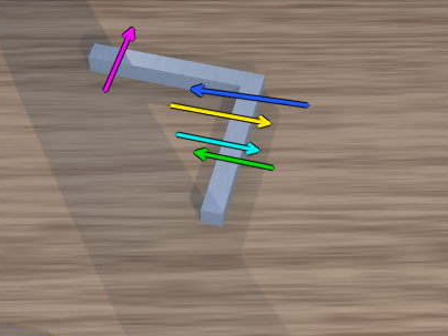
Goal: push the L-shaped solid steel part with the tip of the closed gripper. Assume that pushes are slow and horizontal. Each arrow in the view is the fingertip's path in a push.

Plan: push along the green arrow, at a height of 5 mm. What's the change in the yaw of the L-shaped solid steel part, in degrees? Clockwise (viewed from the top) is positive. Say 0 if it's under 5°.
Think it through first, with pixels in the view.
The push goes from (272, 167) to (196, 152).
In the view, it goes mostly left.
The center of mass is at (201, 109).
The push's line passes below the center of mass.
Pushing left, below the center of mass, turns it clockwise.
Answer: 20
